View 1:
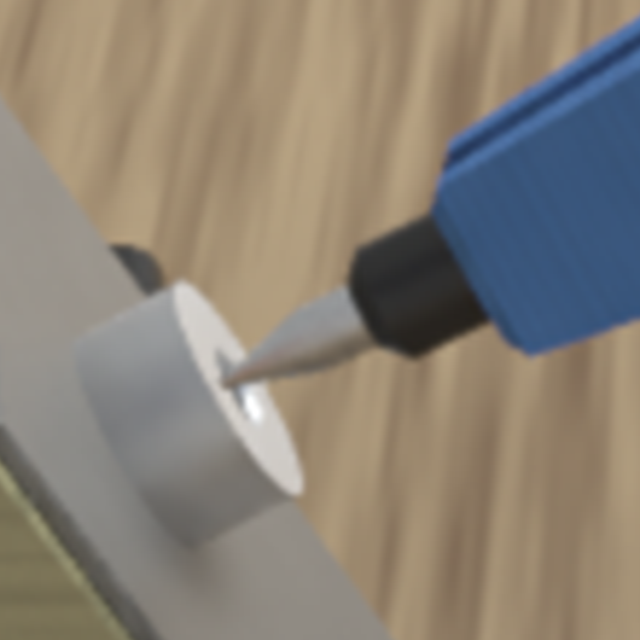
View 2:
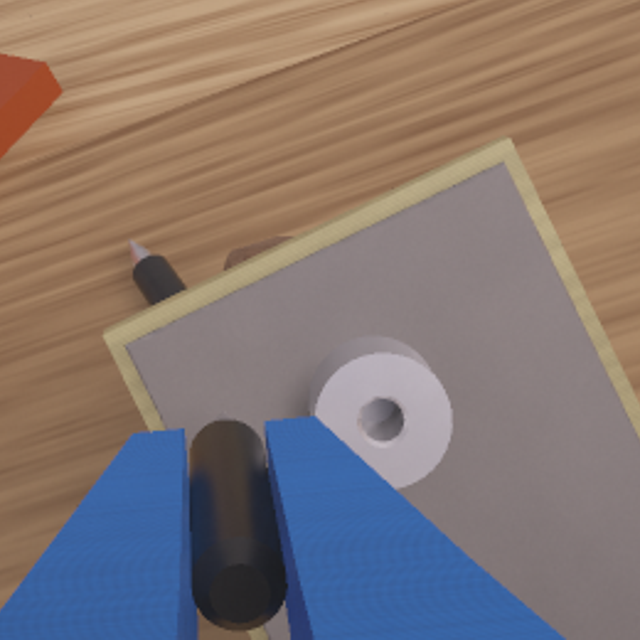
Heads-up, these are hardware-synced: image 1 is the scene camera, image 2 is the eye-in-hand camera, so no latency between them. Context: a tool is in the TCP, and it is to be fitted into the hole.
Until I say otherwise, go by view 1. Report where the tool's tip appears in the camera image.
(221, 384)

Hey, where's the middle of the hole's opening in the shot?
(238, 387)

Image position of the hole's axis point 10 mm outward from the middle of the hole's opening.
(336, 334)

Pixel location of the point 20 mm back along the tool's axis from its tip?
(434, 279)

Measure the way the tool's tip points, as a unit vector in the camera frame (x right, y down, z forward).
[-0.83, 0.47, 0.30]

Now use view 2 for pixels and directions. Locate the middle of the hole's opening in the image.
(383, 421)

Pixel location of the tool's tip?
(223, 415)

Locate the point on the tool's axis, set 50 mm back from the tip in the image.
(239, 584)

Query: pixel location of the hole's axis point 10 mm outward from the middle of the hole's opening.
(394, 444)

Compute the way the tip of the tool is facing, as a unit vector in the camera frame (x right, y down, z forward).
[0.00, -0.05, 1.00]

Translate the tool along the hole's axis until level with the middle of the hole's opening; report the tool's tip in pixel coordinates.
(222, 407)

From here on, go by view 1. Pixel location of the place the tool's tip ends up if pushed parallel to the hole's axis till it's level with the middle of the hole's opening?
(181, 406)

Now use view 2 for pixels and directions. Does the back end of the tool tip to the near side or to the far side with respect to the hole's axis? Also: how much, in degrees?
Far side, 2.3°

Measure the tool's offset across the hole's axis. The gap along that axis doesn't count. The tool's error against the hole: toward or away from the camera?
Toward

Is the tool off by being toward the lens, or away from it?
Toward the lens, 8.5 mm.

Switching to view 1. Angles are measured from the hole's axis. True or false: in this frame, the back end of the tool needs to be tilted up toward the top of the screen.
True

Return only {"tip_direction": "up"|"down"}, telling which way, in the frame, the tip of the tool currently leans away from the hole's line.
{"tip_direction": "up"}

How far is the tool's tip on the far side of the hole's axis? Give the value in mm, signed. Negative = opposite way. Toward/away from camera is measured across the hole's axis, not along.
-25.0

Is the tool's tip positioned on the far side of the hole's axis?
No
